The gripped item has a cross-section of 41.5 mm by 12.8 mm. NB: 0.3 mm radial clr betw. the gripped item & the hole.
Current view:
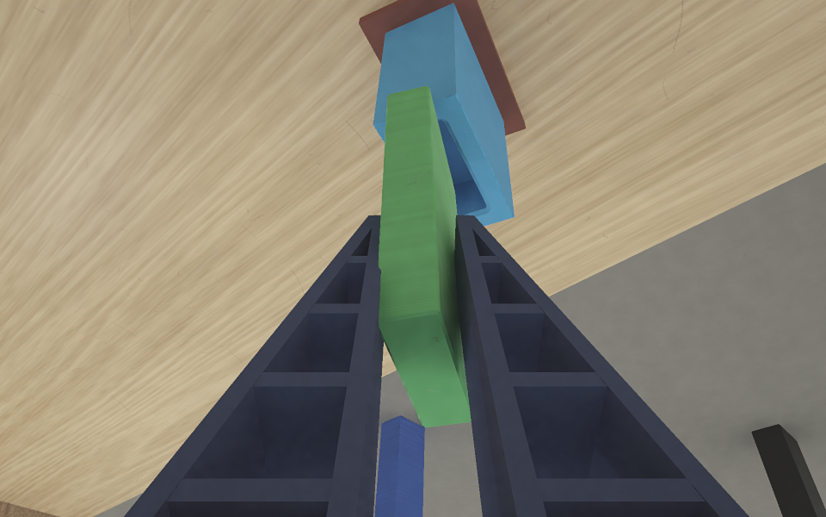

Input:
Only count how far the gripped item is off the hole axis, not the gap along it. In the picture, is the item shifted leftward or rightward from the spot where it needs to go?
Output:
It's shifted leftward.

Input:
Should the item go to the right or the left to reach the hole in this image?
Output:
The right

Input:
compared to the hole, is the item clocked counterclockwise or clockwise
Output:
clockwise

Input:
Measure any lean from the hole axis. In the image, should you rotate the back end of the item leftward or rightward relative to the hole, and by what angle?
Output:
Leftward, 2°

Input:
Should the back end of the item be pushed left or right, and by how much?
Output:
Left, 2°

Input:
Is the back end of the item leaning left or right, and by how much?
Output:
Right, 2°

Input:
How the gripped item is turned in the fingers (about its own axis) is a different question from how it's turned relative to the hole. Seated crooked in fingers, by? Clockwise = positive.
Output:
-14°

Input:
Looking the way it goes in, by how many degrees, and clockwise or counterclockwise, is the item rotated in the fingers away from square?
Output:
It's rotated 14° counterclockwise away from square.

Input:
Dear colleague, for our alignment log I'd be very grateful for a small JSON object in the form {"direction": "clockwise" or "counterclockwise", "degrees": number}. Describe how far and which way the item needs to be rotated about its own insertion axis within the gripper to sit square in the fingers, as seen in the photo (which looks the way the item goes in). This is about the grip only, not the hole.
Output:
{"direction": "clockwise", "degrees": 14}

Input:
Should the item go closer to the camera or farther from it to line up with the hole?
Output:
Farther

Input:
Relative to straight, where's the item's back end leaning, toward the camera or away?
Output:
It's leaning toward the camera.
